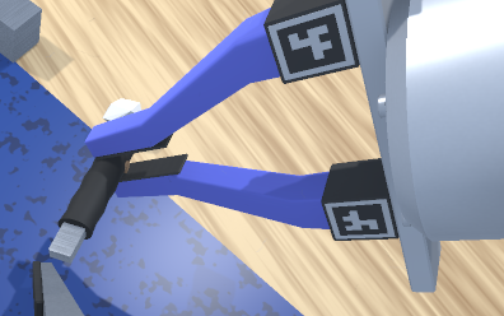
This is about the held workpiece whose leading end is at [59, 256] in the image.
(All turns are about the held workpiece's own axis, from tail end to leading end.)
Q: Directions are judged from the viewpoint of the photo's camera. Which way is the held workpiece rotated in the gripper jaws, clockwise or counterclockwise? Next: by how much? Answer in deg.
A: 28.3° clockwise

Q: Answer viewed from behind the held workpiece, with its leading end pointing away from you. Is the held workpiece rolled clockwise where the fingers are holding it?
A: No

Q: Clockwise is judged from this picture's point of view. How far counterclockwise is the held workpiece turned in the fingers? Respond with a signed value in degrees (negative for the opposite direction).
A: -28.3

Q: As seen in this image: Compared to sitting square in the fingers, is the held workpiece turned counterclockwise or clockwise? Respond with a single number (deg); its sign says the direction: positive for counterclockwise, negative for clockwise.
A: -28.3
